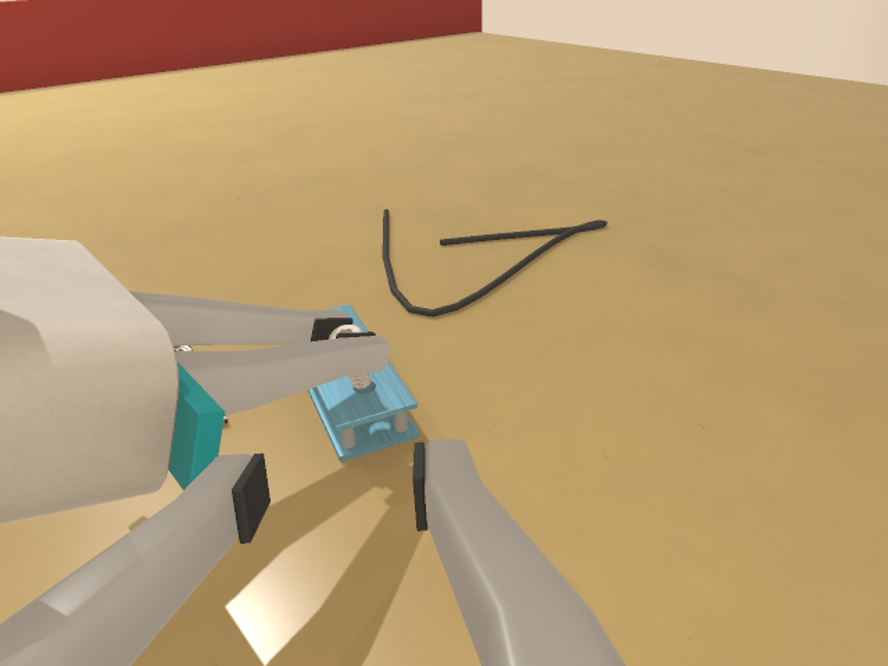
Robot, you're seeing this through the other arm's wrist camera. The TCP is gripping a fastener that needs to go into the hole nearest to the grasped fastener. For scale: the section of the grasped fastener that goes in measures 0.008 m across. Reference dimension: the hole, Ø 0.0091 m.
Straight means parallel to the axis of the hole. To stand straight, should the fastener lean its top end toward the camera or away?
away
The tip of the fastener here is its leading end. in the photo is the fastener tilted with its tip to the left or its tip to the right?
right
